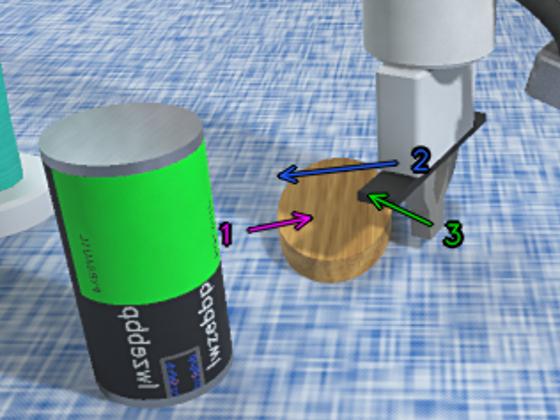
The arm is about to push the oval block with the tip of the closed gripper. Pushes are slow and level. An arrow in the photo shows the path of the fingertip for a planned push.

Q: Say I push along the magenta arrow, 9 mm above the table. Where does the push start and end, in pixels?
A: From (249, 230) to (309, 218)

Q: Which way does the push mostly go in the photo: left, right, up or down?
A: right

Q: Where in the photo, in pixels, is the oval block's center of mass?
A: (335, 214)

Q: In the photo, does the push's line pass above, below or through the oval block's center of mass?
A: Through it

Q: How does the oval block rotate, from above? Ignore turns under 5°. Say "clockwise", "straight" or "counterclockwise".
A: straight
